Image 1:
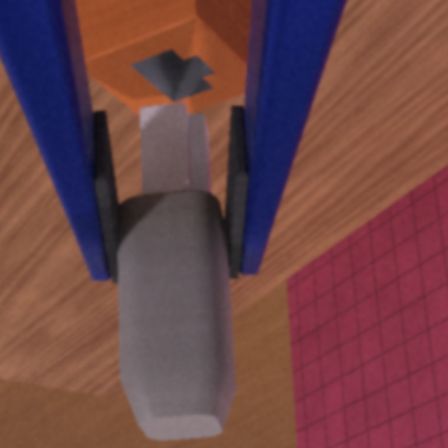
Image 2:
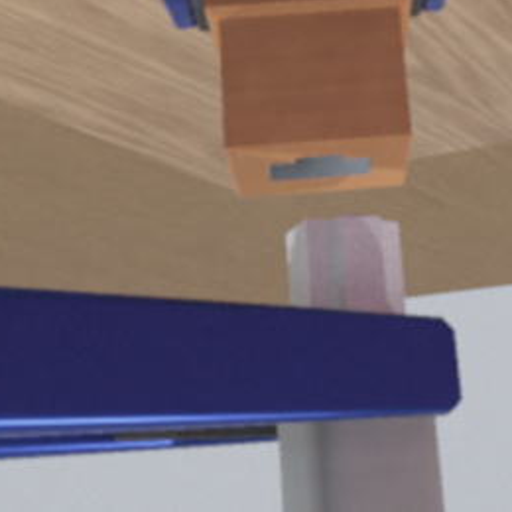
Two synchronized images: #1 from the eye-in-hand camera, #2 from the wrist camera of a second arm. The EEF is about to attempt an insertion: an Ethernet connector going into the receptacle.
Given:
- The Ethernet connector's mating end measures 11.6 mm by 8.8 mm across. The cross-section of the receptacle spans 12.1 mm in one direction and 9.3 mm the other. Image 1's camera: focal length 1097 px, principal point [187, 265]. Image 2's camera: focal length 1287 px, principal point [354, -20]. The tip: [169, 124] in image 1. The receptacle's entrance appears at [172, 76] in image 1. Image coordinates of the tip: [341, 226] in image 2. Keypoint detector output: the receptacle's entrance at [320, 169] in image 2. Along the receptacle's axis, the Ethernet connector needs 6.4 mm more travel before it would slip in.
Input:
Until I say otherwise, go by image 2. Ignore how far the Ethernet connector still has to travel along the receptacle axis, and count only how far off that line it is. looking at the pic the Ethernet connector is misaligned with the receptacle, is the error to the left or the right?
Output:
to the right
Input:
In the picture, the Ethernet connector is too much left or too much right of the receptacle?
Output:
Too much right
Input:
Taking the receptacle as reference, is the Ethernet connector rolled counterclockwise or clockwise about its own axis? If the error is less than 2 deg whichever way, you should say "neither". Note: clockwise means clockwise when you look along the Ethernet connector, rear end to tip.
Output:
clockwise
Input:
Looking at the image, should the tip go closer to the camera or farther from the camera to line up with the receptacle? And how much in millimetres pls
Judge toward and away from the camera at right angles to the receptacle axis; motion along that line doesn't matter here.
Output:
2.2 mm closer
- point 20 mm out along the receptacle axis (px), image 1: [177, 196]
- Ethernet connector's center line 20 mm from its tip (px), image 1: [173, 247]
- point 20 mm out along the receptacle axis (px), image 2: [332, 342]
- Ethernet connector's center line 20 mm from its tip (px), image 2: [354, 402]
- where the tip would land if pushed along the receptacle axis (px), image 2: [337, 173]
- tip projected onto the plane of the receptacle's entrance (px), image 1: [167, 87]
